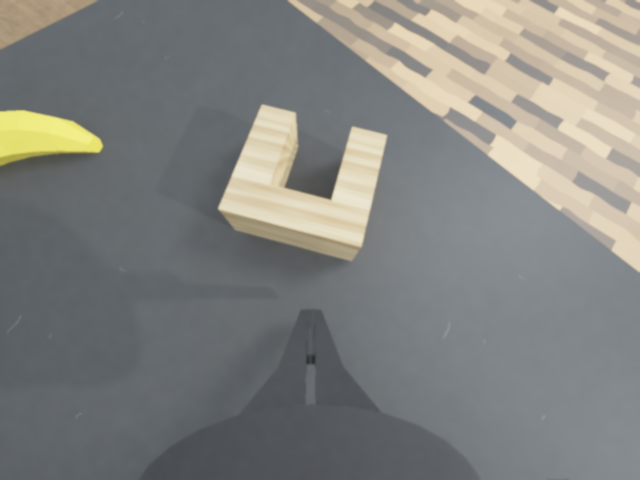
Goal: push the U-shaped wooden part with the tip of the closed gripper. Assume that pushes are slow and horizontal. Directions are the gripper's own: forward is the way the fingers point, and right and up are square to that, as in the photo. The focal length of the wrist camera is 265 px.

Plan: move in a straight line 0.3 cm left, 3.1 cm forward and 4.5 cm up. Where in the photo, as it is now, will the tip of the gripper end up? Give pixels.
[306, 215]

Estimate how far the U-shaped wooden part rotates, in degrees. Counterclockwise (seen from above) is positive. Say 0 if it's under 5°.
0

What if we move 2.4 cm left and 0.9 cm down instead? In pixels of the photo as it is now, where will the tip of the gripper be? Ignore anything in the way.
[265, 328]

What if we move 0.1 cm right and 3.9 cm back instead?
[313, 371]
